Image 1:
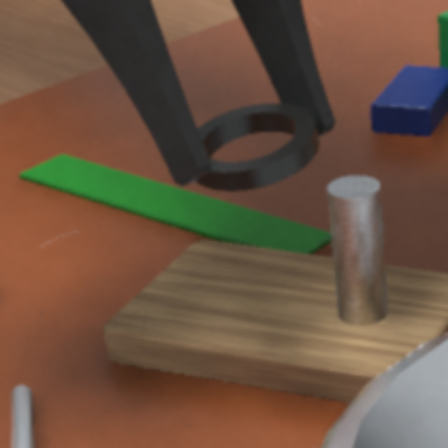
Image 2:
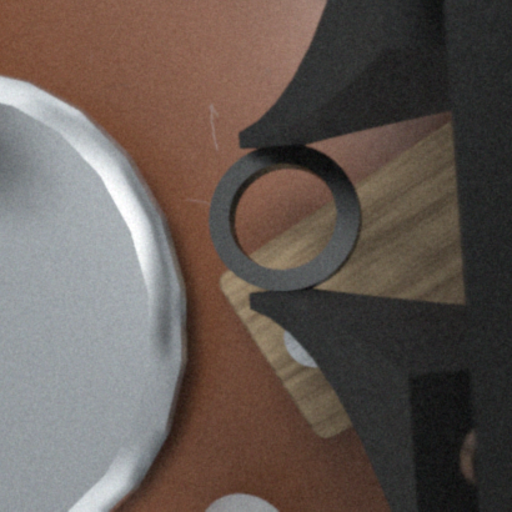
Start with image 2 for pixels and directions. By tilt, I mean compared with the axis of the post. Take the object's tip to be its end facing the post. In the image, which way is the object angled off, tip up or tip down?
Tip down
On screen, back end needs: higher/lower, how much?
Lower, 10°
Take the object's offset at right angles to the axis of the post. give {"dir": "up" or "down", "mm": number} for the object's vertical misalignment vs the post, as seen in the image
{"dir": "up", "mm": 22.0}
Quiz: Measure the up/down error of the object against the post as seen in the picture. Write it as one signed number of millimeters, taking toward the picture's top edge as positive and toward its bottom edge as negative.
+22.0 mm
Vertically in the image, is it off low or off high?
High
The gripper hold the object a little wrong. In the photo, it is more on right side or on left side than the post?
Left side
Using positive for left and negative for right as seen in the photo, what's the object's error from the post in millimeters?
+2.4 mm
